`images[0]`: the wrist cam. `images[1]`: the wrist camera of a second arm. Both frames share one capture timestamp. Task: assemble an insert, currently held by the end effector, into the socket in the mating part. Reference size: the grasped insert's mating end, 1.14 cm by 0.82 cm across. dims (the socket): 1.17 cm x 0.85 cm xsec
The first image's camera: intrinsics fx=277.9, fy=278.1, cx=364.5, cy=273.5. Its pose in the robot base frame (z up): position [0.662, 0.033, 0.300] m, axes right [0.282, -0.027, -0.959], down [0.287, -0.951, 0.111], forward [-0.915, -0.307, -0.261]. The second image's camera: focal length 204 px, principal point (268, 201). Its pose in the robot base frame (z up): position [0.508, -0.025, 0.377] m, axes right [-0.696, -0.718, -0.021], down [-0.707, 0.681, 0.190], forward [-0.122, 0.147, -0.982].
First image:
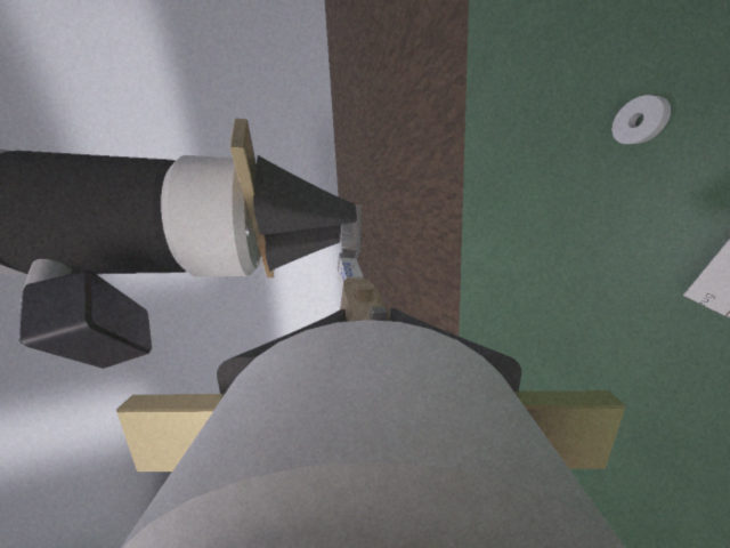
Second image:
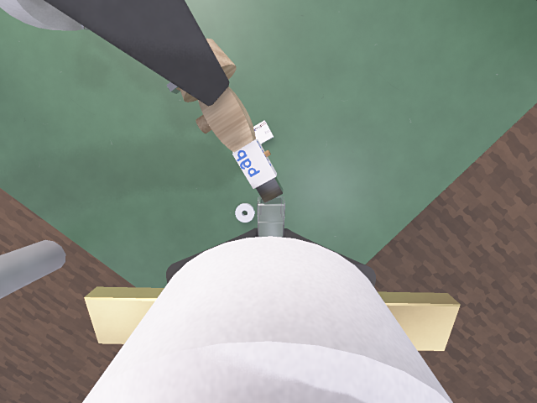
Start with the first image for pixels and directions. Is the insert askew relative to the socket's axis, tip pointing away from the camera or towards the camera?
Away
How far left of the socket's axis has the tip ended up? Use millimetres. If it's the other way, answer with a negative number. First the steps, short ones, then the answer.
Tip at (344, 260), socket at (349, 255)
Gap along the axis ≈ 3.4 mm
Pushed straight in, it lands at (344, 255)
Its miss has a component of 4.6 px left
Scale that way ≈ 1.57 px/mm
Offset = 4.6 / 1.57 = 2.9 mm
Final answer: 2.9
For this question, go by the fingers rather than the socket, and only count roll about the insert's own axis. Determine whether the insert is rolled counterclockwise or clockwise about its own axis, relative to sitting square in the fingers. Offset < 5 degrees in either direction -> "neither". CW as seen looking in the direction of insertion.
Clockwise
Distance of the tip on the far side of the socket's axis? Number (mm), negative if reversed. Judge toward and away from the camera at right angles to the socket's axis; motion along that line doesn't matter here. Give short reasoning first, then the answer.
The first image: tip at (344, 260), socket at (349, 255)
The second image: tip at (274, 196), socket at (271, 199)
Let g be the gap along the axis, d the offset away from the first image's camera, and s the offset to the right in the first image
s ≈ -3.0 mm
In the first image it looks 3.6 mm out along the axis: 0.84 g + 0.54 d + 0.01 s = 3.6
In the second image it looks 1.7 mm across the axis (right is positive): 1.0 d - 0.08 s = 1.7
Solving: g = 3.4 mm, d = 1.5 mm
Final answer: 1.5
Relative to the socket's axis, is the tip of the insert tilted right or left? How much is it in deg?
11 degrees left
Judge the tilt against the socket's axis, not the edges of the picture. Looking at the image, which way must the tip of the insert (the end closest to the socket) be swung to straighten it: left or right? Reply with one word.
right
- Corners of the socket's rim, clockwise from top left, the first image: (343, 249), (357, 250), (354, 260), (341, 259)
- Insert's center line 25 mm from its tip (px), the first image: (351, 281)
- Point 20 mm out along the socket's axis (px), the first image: (347, 282)
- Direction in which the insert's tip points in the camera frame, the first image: [-0.22, -0.52, 0.82]
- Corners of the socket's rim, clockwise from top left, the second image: (261, 196), (281, 197), (281, 203), (260, 203)
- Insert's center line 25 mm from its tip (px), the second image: (251, 156)
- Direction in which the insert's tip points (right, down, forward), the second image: [0.49, 0.84, 0.21]
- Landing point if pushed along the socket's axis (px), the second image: (274, 202)
